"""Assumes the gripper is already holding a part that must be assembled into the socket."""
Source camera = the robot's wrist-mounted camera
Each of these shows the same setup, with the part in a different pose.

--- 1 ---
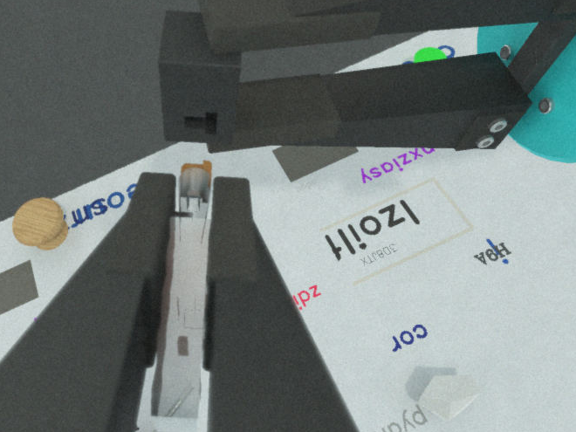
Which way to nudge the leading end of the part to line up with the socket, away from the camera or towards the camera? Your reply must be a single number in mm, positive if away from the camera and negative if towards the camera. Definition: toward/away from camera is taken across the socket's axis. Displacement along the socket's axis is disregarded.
0.0
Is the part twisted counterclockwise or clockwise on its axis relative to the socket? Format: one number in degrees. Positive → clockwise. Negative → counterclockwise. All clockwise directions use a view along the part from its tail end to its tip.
0
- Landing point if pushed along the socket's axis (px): (200, 123)
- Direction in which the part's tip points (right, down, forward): [0.05, -0.84, 0.54]

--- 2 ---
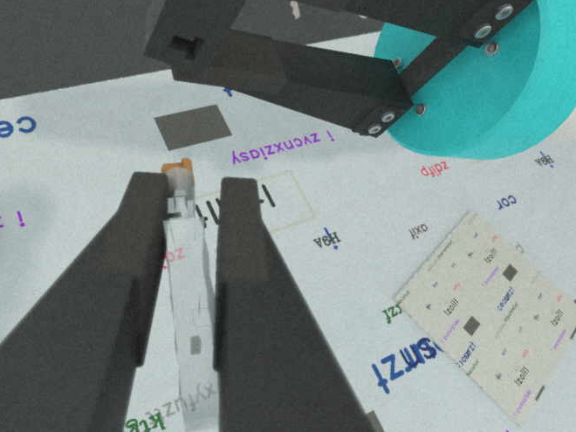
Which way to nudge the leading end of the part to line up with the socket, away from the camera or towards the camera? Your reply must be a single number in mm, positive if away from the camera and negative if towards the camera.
-3.5
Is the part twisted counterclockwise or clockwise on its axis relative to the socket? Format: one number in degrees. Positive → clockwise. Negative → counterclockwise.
-22
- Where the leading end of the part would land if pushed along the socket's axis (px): (180, 55)
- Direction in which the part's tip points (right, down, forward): [-0.13, -0.85, 0.50]

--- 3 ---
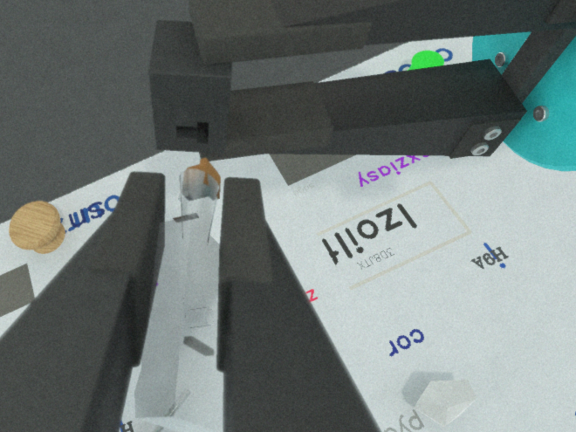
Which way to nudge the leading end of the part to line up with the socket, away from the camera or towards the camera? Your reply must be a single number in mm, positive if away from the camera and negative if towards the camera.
+1.0
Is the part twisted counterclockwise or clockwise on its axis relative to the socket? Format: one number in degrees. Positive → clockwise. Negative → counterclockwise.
-29
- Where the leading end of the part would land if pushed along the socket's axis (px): (203, 130)
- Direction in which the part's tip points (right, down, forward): [0.05, -0.84, 0.54]

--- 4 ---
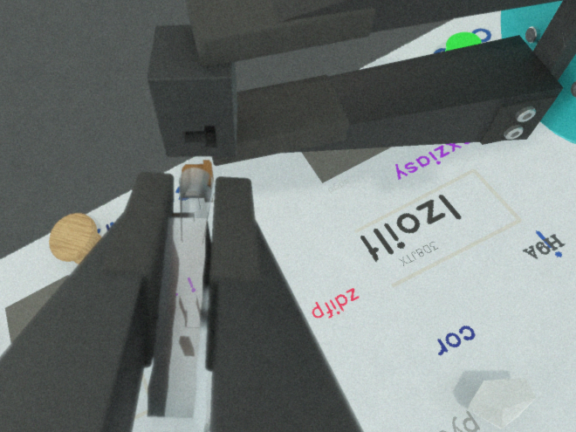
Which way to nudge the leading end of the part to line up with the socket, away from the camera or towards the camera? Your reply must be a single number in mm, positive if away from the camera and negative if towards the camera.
-0.3
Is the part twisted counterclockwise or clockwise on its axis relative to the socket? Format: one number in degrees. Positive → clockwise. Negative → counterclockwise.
0
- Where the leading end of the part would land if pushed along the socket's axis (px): (200, 137)
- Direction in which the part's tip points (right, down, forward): [0.05, -0.84, 0.54]

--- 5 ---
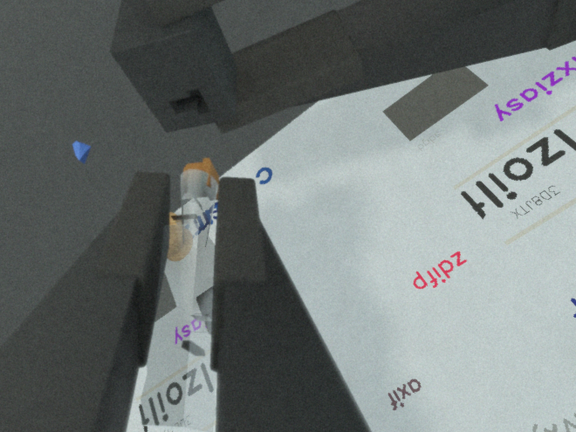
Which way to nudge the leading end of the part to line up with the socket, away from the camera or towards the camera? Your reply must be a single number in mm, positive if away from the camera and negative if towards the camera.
-9.0
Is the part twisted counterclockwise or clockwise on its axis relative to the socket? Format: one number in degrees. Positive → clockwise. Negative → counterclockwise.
+4
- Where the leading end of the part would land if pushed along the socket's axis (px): (203, 129)
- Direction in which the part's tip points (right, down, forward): [0.06, -0.89, 0.46]

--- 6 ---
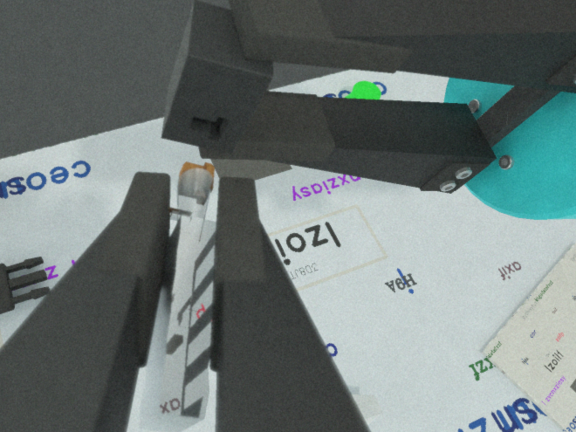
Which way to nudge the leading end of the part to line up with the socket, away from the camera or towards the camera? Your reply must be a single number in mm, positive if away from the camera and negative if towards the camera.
-7.0
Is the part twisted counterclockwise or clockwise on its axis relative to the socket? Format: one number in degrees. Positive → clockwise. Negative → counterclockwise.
+1
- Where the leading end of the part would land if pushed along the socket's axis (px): (198, 144)
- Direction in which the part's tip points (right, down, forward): [0.06, -0.83, 0.56]

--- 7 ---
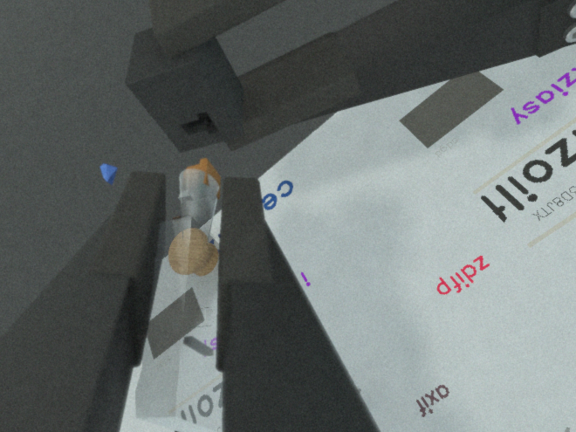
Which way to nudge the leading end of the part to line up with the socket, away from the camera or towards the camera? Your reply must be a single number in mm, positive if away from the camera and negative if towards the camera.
+0.6
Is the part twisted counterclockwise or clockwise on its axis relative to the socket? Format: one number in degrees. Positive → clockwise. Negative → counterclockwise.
-1
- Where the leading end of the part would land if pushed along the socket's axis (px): (204, 125)
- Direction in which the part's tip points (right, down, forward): [0.05, -0.84, 0.54]

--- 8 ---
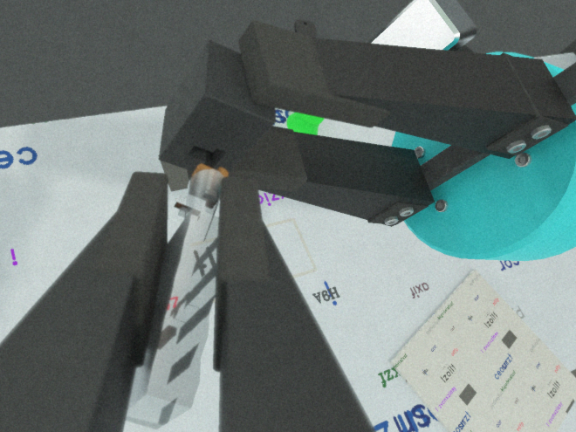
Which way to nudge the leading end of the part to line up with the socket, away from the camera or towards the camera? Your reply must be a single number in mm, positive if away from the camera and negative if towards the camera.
+3.5
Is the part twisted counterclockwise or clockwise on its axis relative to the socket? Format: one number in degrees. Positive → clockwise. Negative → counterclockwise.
-4
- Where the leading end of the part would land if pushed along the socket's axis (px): (211, 147)
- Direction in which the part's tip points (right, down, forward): [0.16, -0.76, 0.63]
